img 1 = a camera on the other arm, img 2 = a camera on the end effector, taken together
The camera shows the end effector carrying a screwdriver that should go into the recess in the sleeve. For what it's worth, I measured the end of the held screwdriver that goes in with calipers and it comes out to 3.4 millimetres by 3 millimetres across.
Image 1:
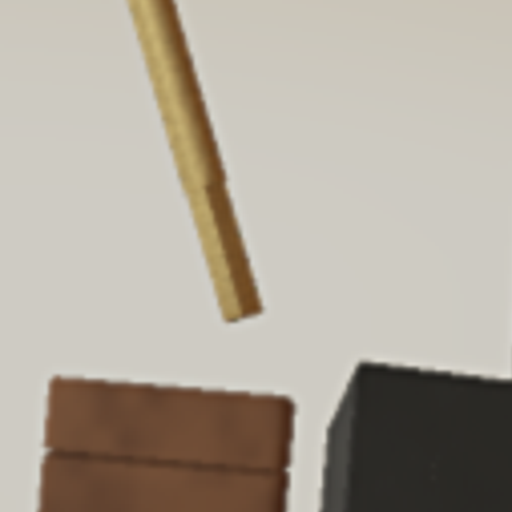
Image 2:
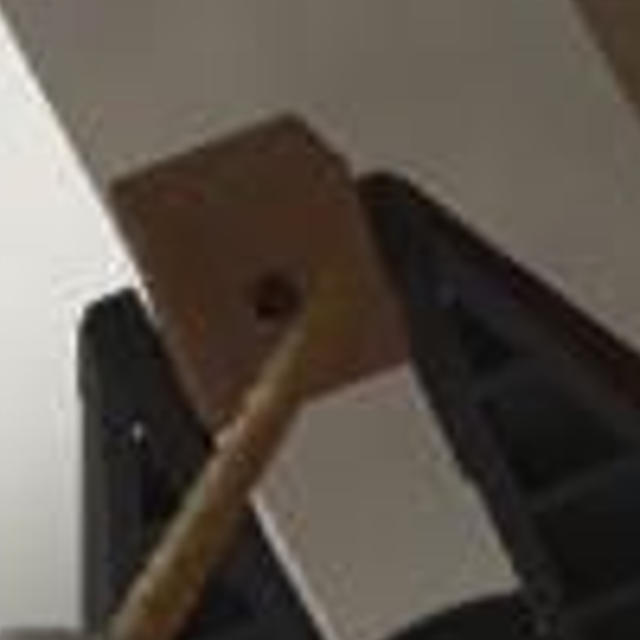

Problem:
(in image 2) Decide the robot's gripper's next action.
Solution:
Swing the screwdriver's rear end 19 deg right and 9 deg toward the top of the picture, pivoting on its tip. Twist it 2 deg counterclockwise, as seen from its rear end. Shift the screwdriver 4.1 mm left and 1.7 mm toward the bottom of the picture. Then slide it straight in.
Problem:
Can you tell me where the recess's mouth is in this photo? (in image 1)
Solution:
(177, 387)
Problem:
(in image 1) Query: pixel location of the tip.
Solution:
(244, 318)
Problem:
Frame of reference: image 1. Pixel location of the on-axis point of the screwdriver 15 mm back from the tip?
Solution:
(186, 122)
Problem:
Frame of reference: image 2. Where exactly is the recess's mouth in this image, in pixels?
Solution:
(276, 296)
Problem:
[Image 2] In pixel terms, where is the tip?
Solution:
(342, 288)
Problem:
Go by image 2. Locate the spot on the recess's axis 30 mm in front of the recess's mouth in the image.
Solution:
(339, 378)
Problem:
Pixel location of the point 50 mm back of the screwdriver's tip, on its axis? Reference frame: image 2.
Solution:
(195, 541)
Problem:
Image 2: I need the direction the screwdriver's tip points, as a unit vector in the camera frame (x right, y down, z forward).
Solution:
[0.35, -0.37, 0.86]
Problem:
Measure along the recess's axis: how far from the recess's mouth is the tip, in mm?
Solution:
5.4 mm
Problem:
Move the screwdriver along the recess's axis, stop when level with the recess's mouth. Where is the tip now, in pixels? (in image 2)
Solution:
(331, 275)
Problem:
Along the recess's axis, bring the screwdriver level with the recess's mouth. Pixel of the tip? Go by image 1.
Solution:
(238, 392)
